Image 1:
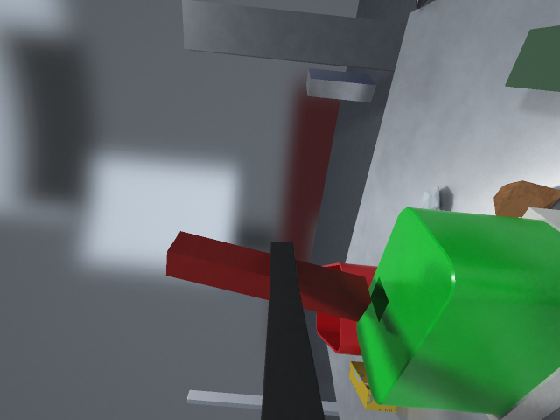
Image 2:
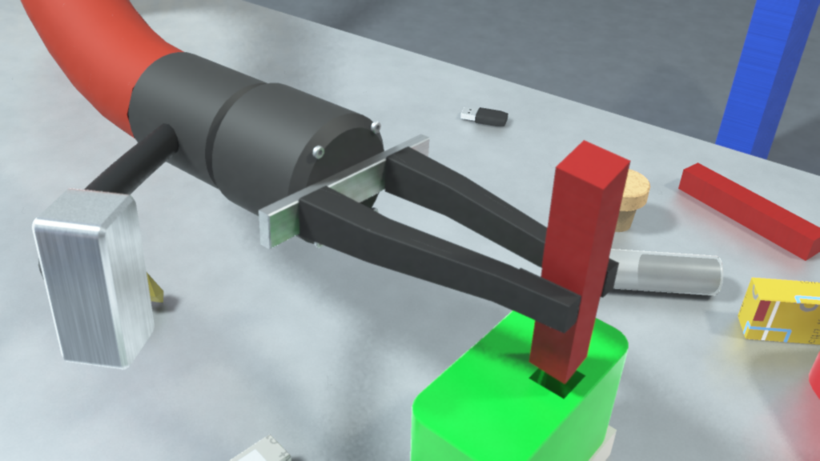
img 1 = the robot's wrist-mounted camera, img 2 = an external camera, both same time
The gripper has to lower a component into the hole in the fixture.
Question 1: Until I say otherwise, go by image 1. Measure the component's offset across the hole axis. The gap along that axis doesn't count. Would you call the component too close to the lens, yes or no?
Yes
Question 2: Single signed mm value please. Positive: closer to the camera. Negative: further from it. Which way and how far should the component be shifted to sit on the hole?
-1
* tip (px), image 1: (361, 299)
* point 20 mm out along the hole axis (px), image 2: (564, 340)
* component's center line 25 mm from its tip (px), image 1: (315, 287)
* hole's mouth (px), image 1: (378, 299)
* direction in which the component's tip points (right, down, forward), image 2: [0.03, 0.70, 0.71]
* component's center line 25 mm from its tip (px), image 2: (565, 319)
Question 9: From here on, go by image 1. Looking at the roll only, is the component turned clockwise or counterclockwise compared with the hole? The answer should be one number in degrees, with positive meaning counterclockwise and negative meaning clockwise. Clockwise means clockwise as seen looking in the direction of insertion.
1
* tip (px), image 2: (558, 359)
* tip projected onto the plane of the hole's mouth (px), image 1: (379, 300)
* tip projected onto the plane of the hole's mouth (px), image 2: (554, 375)
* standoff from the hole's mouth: 9 mm
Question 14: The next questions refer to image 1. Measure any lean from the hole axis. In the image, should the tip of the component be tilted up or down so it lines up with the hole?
up
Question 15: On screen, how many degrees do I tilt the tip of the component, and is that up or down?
8°, up
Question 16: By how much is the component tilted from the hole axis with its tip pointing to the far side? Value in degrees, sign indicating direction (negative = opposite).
4
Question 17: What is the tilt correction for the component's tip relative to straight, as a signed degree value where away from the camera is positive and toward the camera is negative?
-4°
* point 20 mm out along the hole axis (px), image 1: (341, 295)
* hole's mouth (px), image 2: (557, 376)
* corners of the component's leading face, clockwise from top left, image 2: (551, 335), (587, 356), (564, 384), (528, 361)
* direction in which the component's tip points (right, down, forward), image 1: [0.97, 0.25, 0.04]
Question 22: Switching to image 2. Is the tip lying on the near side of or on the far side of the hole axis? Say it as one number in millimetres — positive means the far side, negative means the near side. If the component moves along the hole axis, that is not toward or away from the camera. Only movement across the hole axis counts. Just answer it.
0
